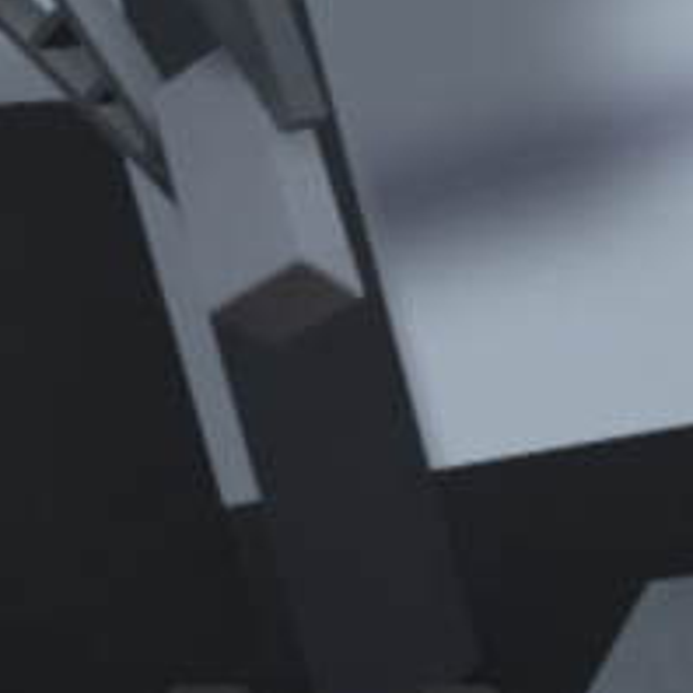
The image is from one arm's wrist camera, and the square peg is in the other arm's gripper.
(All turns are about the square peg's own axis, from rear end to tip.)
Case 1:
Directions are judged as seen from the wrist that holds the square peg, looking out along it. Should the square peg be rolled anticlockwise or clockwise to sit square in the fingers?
Clockwise
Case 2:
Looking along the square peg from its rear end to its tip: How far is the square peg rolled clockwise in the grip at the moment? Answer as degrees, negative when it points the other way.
-16
